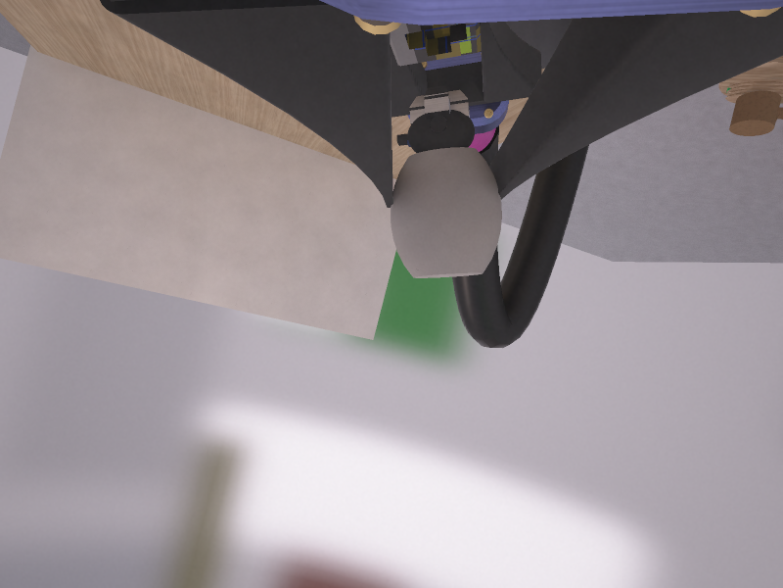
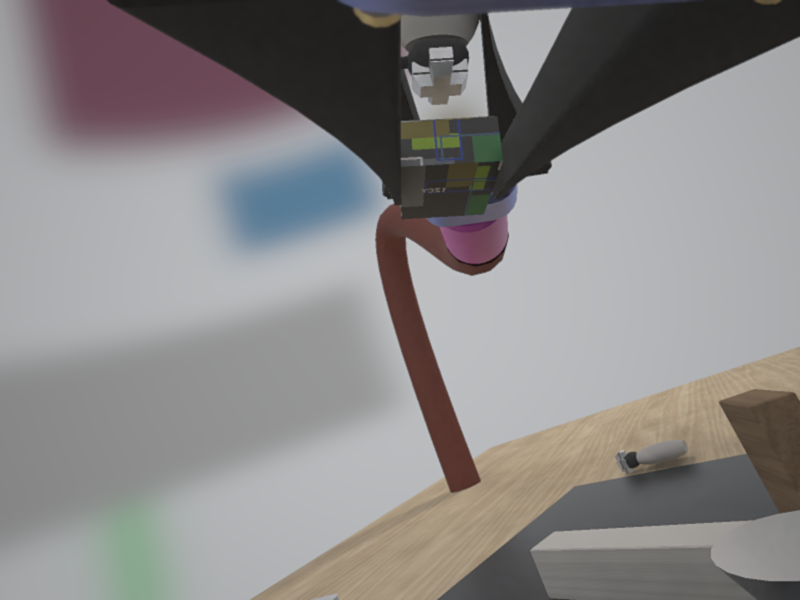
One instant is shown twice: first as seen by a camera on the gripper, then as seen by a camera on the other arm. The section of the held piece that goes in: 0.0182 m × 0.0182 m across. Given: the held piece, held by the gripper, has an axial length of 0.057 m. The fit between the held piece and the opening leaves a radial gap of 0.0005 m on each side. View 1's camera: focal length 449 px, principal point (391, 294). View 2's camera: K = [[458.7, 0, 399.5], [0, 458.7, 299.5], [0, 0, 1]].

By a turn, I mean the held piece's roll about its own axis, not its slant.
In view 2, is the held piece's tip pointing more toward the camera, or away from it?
toward
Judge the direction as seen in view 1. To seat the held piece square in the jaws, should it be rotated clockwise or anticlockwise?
clockwise
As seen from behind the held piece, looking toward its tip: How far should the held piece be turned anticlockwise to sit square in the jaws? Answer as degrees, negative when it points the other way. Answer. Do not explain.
-12.5
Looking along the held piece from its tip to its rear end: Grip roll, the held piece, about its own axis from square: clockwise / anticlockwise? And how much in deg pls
12.5 degrees clockwise
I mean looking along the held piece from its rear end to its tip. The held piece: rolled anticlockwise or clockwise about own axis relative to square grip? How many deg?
12.5 degrees anticlockwise
